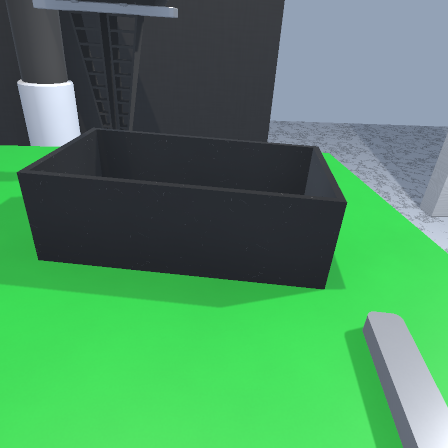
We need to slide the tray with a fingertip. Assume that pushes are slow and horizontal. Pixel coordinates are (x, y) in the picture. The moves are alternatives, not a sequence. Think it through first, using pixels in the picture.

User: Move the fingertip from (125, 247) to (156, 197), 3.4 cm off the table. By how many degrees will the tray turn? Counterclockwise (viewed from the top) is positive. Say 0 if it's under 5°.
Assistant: Center of mass: (192, 206)
Looking along the push, its line passes 1.7 cm left of the center of mass.
Pushing on the left turns it clockwise.
Answer: -6

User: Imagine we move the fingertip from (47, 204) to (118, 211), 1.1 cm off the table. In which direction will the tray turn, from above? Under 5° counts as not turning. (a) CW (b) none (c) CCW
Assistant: Center of mass: (192, 206)
The line of the push goes through the center of mass.
That leaves almost no lever to turn it.
Answer: b

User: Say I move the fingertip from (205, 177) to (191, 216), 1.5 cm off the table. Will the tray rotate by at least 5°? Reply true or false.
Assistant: Center of mass: (192, 206)
The line of the push goes through the center of mass.
That leaves almost no lever to turn it.
Answer: false

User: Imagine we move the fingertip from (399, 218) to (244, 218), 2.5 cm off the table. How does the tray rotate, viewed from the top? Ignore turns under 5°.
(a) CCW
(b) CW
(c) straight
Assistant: Center of mass: (192, 206)
Looking along the push, its line passes 2.5 cm left of the center of mass.
Pushing on the left turns it clockwise.
Answer: b

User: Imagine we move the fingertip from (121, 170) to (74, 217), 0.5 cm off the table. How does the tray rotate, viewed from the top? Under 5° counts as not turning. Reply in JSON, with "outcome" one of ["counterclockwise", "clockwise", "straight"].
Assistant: Center of mass: (192, 206)
Looking along the push, its line passes 7.8 cm right of the center of mass.
Pushing on the right turns it counterclockwise.
Answer: {"outcome": "counterclockwise"}
